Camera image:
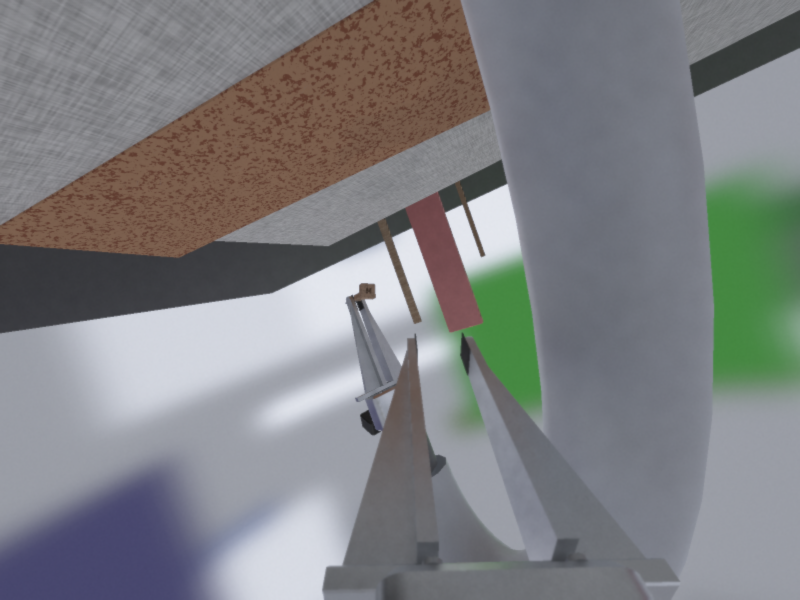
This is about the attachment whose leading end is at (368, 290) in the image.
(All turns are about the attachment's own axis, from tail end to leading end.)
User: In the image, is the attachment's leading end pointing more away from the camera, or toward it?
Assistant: toward
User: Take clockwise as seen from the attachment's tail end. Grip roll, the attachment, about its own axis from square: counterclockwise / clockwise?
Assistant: counterclockwise
